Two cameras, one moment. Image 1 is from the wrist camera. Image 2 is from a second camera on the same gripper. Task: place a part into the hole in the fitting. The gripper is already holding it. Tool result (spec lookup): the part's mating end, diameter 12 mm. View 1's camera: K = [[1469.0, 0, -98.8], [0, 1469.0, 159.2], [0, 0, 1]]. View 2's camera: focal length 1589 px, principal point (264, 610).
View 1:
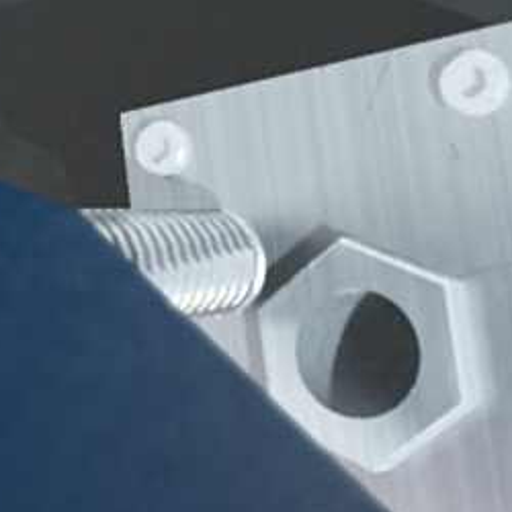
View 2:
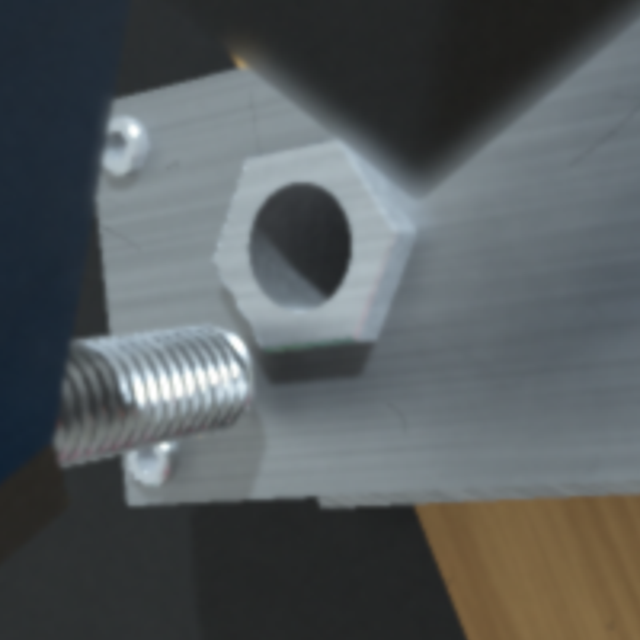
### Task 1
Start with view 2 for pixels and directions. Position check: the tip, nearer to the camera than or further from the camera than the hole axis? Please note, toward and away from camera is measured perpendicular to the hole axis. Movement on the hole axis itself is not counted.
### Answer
Further
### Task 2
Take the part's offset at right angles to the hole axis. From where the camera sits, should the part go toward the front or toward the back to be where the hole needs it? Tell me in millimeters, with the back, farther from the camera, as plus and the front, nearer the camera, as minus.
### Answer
-9.9 mm
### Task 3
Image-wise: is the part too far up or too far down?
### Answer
Too far down
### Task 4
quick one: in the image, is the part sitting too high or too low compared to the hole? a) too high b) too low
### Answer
b
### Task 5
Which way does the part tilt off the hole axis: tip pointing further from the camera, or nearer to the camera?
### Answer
Further
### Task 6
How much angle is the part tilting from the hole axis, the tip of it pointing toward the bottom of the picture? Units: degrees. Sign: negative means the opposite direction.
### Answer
-3
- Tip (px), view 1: (219, 262)
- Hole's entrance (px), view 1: (356, 353)
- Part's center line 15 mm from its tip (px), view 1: (141, 267)
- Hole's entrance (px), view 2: (299, 247)
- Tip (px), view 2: (212, 378)
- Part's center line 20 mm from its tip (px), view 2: (99, 398)
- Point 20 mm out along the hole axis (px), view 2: (180, 241)
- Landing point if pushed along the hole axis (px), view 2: (227, 377)
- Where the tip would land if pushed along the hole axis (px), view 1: (230, 263)
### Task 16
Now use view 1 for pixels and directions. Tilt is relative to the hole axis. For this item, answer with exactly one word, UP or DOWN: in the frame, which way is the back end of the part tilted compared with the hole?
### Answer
DOWN
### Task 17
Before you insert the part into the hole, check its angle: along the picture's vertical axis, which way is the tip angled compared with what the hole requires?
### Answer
Up
